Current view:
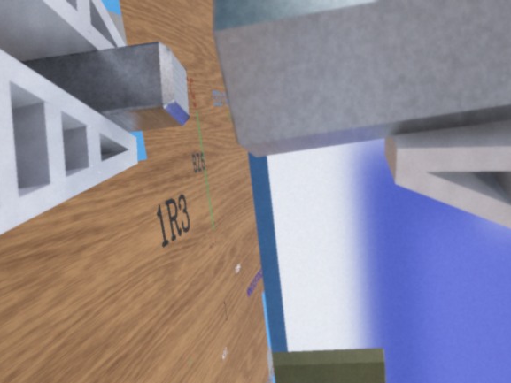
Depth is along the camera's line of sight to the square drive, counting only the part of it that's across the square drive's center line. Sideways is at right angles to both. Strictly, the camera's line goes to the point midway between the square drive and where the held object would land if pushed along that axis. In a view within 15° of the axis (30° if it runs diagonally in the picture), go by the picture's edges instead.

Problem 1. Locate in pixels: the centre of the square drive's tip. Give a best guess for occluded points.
[180, 84]
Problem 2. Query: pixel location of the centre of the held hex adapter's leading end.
[235, 65]
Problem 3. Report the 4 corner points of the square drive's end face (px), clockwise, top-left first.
[169, 46], [186, 68], [190, 119], [173, 102]
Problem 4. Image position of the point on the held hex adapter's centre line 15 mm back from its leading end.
[369, 41]
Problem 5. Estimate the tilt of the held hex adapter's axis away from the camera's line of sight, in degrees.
81
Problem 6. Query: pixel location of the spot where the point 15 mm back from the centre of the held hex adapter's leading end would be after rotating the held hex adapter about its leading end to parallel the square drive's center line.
[370, 46]
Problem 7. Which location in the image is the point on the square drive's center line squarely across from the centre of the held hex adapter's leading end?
[260, 74]
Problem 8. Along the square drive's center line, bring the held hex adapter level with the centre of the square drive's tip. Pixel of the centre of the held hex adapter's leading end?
[133, 78]
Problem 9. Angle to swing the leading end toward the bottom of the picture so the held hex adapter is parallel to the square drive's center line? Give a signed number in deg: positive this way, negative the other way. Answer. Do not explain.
-2
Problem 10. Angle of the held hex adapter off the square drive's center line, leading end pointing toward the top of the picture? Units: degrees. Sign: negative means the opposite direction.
-2
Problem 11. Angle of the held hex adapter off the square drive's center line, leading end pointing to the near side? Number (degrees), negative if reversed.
1
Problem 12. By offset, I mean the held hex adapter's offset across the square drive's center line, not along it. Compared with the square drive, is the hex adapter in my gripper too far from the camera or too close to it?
It's too close to the camera.
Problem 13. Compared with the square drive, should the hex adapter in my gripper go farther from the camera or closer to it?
It should go farther from the camera.
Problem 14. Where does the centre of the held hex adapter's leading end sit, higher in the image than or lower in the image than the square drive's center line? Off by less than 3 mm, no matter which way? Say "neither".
neither
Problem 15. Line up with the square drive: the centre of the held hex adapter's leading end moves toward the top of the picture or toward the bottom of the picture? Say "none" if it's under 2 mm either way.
none
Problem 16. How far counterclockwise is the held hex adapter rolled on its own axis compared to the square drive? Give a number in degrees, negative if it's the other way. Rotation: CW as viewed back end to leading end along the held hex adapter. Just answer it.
7
